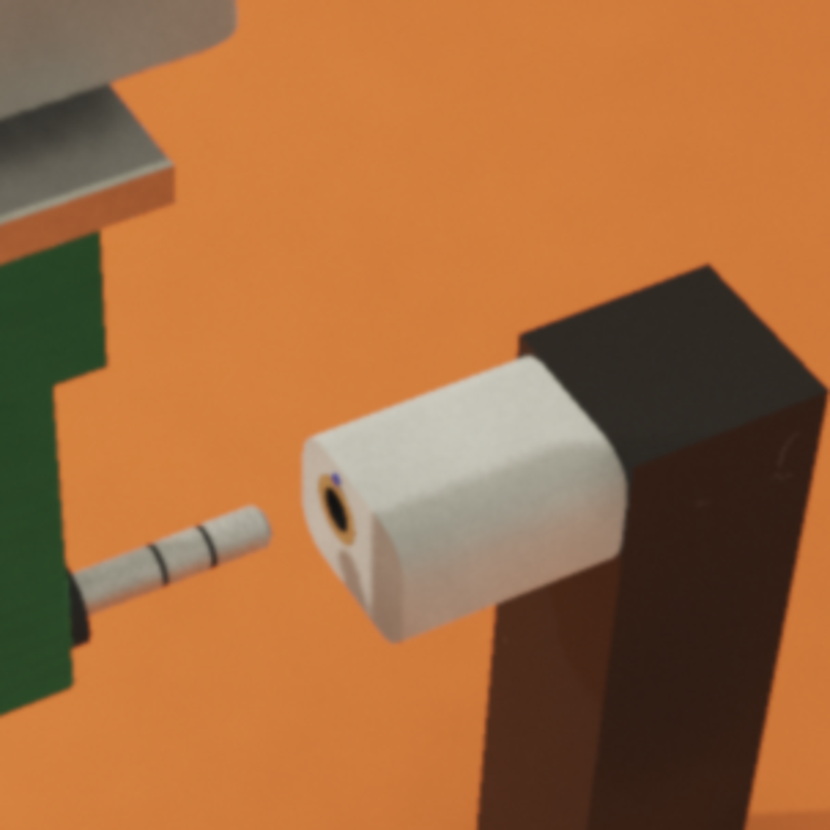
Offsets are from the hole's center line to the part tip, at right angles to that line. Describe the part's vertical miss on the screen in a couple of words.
Too far up

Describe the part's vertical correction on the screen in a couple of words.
Move it down
